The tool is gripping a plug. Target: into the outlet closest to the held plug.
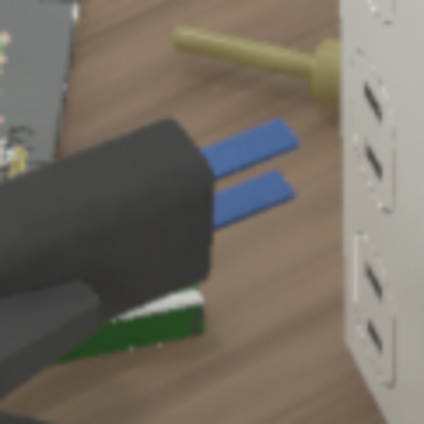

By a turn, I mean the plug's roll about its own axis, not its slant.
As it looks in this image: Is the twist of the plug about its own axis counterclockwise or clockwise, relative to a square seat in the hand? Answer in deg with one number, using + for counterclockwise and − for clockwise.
-9.5

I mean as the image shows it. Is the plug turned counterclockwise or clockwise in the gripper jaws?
Clockwise
